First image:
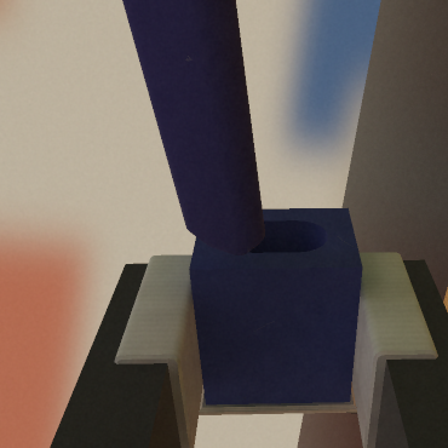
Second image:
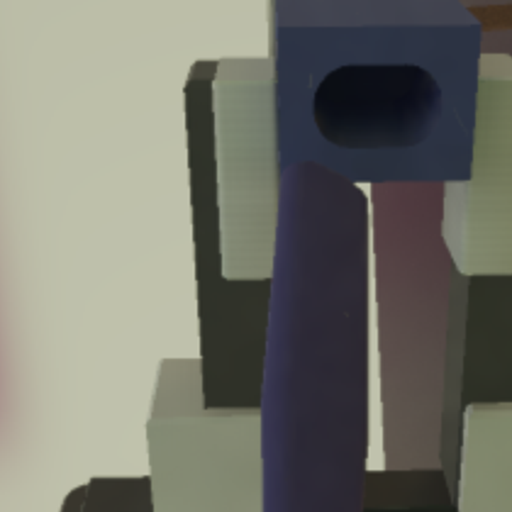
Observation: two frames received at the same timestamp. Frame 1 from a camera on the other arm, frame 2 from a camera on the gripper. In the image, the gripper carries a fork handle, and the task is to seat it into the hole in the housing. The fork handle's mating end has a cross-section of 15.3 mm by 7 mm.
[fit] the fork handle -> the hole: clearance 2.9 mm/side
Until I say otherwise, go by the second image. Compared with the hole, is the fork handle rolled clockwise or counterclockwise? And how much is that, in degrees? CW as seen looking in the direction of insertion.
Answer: Clockwise, 28 degrees
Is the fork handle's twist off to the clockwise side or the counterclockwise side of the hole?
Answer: clockwise
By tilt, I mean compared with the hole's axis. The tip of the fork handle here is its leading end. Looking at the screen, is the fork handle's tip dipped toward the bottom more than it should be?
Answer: No
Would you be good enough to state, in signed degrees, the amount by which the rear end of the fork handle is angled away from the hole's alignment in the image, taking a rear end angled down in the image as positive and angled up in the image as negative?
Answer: +16°
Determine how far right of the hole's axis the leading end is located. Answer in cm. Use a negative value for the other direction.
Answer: -0.87
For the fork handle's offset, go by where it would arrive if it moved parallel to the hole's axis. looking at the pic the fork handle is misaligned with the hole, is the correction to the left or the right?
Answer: to the right
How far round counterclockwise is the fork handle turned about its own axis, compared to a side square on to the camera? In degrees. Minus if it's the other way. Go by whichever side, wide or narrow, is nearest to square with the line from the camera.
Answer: -26
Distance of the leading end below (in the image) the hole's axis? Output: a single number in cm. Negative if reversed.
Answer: 1.02
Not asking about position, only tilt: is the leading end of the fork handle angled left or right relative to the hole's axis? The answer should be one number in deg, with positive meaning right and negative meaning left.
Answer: 4
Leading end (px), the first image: (228, 243)
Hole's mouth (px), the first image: (275, 235)
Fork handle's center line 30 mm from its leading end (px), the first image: (198, 97)
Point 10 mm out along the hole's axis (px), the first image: (275, 190)
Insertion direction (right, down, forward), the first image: [0.00, 0.81, 0.58]
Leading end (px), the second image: (325, 179)
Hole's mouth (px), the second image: (377, 107)
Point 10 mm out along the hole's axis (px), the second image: (383, 121)
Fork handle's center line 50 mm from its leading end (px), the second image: (317, 380)
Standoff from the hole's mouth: 0.45 cm
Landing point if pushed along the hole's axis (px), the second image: (324, 172)
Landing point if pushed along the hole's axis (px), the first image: (229, 263)
